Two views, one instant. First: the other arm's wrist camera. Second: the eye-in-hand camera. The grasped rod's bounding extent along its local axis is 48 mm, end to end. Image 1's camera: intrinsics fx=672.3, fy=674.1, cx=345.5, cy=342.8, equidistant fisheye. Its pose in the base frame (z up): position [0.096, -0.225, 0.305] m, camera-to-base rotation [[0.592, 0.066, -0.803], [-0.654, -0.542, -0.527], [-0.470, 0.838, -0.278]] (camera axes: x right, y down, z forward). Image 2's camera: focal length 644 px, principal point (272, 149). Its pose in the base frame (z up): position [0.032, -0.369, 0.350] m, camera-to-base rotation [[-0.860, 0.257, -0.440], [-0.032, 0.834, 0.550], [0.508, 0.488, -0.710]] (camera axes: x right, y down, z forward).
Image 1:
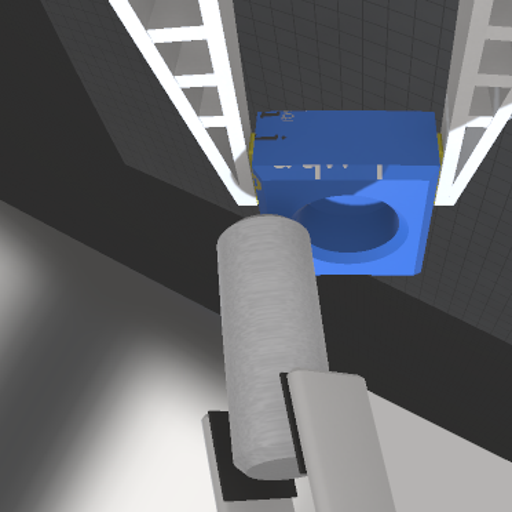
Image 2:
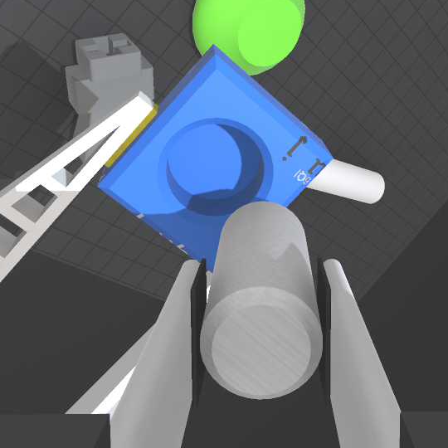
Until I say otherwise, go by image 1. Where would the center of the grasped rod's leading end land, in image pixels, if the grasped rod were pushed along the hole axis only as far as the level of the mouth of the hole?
(263, 222)
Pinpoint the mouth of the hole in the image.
(347, 232)
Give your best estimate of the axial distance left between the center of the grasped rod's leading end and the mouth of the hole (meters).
0.0034 m
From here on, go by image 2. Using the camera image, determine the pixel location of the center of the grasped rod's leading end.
(263, 239)
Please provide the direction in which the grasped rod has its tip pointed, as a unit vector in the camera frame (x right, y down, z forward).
[-0.01, -0.21, 0.98]
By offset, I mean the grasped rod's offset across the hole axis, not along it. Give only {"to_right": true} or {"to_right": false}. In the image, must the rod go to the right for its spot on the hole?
{"to_right": false}
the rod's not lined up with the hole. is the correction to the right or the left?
to the left
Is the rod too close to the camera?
No.
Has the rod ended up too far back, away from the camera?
Yes
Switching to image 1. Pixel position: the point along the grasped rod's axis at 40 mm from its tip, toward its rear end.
(283, 424)
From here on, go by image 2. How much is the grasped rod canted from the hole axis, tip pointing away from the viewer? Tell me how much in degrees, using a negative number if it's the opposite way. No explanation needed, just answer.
7
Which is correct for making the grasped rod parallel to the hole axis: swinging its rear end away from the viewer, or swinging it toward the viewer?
away
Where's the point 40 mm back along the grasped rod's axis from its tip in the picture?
(261, 324)
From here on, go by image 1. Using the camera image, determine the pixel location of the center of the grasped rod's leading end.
(262, 235)
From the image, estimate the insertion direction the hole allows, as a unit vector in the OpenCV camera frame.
[0.00, -0.91, 0.42]
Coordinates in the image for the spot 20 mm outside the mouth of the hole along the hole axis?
(348, 317)
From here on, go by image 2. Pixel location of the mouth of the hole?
(215, 174)
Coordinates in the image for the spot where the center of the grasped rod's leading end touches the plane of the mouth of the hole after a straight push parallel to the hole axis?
(261, 232)
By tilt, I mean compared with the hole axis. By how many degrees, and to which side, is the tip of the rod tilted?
5° to the right
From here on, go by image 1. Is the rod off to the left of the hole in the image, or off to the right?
It's off to the left.
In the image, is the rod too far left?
Yes
